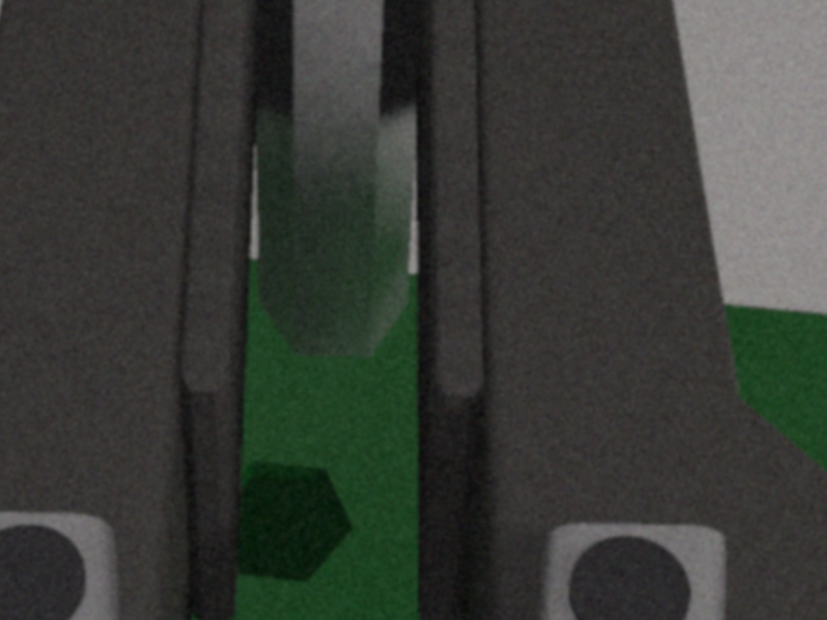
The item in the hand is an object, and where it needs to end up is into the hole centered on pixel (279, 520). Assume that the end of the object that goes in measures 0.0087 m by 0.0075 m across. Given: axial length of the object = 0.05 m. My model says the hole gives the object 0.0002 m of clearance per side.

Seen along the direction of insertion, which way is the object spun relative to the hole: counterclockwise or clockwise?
It's spun counterclockwise.

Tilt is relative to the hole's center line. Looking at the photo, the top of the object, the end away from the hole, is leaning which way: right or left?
right

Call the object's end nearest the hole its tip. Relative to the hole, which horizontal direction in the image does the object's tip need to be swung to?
Right

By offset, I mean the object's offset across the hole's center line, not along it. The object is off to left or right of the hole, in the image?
Right

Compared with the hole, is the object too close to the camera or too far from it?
Too far

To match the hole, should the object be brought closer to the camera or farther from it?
Closer

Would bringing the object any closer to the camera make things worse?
No
